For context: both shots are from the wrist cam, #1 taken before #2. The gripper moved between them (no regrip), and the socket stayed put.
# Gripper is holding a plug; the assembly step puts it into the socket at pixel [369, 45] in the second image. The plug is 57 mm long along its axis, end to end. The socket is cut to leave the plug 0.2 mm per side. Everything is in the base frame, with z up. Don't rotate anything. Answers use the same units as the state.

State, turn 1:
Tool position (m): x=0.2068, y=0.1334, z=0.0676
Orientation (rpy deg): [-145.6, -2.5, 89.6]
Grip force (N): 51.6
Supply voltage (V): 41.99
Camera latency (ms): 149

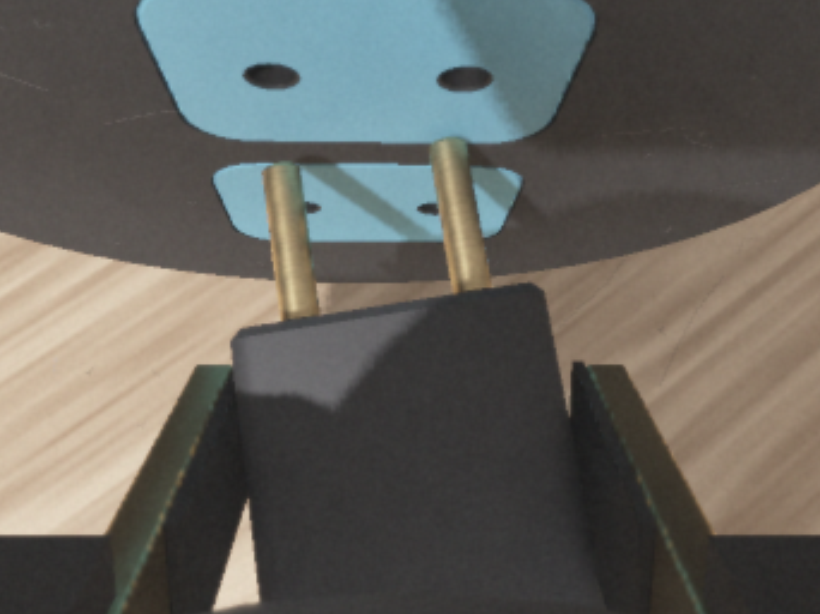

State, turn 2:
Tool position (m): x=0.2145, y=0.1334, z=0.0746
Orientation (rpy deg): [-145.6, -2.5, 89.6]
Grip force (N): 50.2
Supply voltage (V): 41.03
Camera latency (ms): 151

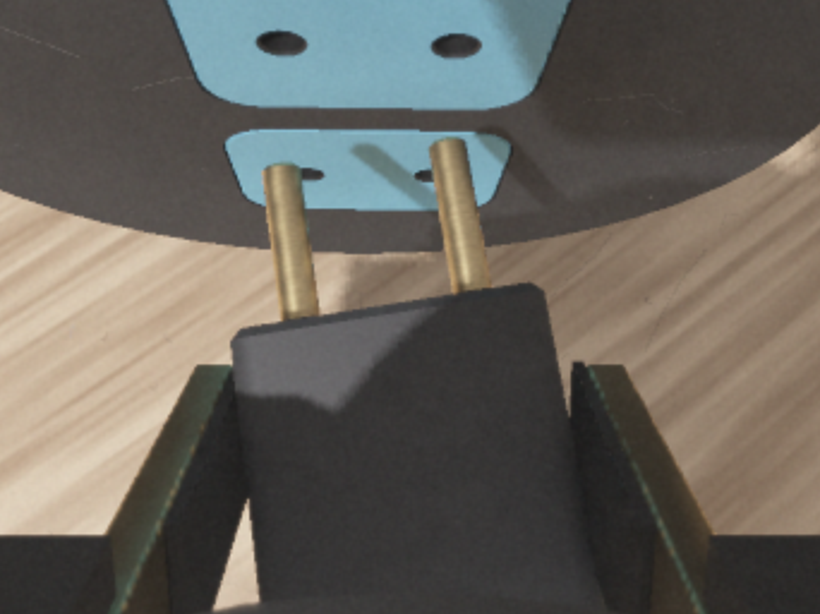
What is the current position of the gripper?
x=0.2145, y=0.1334, z=0.0746

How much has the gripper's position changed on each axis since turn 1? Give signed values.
x=0.0077, y=0.0000, z=0.0070

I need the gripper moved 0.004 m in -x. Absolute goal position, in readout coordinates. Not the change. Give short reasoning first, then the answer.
Now at x=0.2145, y=0.1334, z=0.0746
Move by x=-0.0040, y=0.0000, z=0.0000
x: 0.2145 - 0.0040 = 0.2105
y: 0.1334 + 0.0000 = 0.1334
z: 0.0746 + 0.0000 = 0.0746
Answer: x=0.2105, y=0.1334, z=0.0746
